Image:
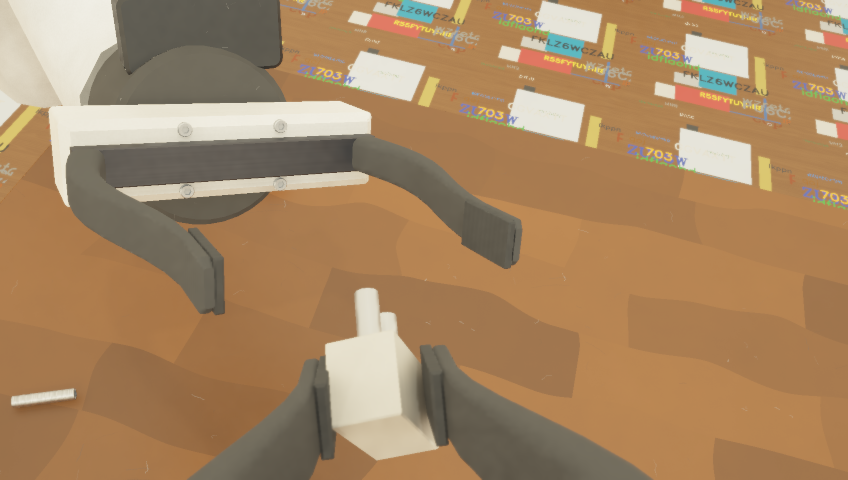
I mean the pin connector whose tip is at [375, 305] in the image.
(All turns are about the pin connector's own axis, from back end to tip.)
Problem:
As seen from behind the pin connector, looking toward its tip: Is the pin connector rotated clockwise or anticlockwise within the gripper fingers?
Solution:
Anticlockwise

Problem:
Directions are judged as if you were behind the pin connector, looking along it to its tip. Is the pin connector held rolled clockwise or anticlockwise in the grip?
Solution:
Anticlockwise

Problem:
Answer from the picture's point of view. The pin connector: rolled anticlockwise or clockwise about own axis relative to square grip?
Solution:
Anticlockwise
